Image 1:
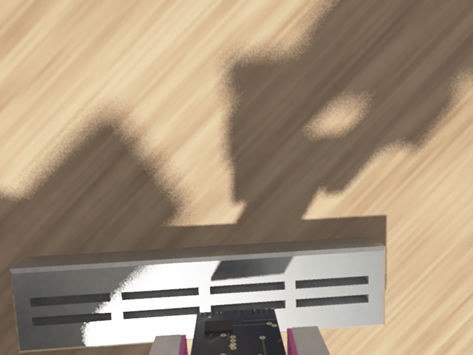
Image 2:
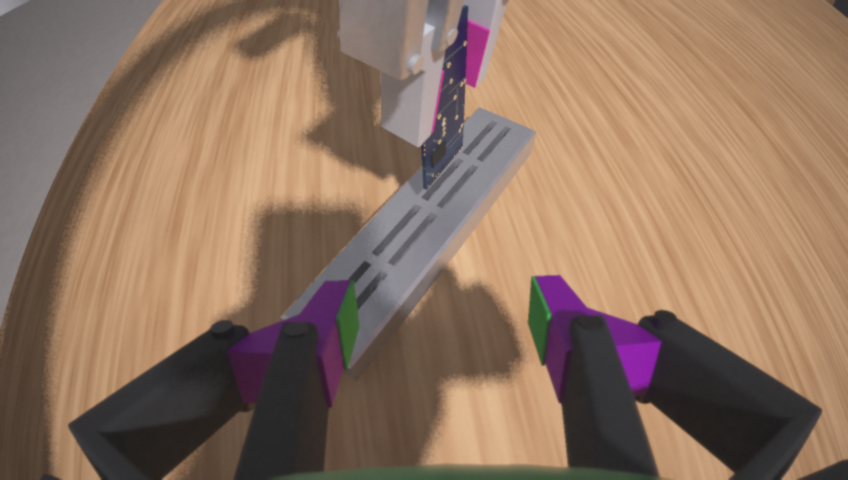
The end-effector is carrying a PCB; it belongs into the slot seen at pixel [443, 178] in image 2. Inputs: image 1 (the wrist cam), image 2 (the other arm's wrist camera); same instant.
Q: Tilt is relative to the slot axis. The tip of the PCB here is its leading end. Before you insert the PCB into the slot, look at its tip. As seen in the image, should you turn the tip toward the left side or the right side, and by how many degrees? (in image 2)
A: The left side, 2 degrees
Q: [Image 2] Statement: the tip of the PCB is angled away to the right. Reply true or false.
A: true
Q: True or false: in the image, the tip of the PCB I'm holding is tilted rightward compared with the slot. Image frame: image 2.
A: True
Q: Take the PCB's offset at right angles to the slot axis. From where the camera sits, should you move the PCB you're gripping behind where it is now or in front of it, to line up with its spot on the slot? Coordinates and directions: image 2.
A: Behind
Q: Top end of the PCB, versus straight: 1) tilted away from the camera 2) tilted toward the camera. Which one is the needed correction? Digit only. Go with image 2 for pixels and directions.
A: 1
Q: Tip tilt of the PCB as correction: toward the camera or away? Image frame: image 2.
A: As correction, the tip should be tilted 3° toward the camera.
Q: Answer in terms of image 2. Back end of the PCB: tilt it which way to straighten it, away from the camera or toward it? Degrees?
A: Away from the camera, 3°
